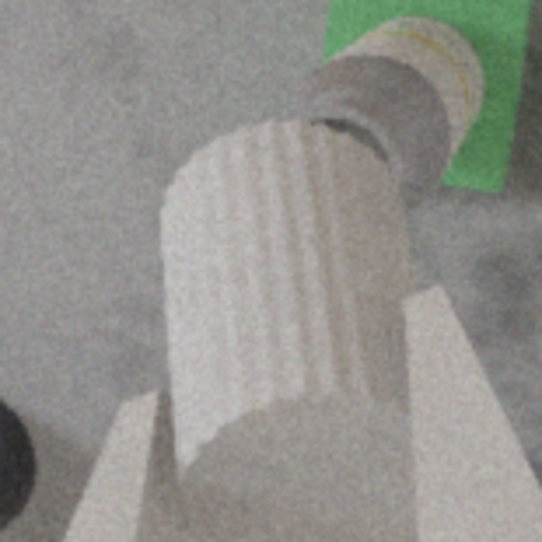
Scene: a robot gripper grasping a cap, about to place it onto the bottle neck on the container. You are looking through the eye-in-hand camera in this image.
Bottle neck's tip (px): (334, 173)
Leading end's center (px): (281, 217)
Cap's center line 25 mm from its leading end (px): (312, 445)
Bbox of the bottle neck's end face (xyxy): [266, 105, 402, 240]
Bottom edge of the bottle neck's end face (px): (334, 240)
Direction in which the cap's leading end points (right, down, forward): [-0.13, -0.66, 0.74]
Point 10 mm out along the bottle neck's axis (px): (318, 190)
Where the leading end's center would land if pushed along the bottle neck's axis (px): (331, 164)
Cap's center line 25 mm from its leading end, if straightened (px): (221, 280)
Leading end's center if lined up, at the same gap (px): (284, 227)
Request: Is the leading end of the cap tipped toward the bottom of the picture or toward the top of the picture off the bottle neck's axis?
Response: Up
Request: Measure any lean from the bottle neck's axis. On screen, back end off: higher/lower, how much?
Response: Lower, 29°
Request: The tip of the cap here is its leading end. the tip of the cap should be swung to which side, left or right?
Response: right
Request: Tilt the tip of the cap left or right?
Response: Right
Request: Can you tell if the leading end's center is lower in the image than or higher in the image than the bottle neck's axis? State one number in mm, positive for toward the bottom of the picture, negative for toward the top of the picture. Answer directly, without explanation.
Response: -0.8
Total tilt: 32°
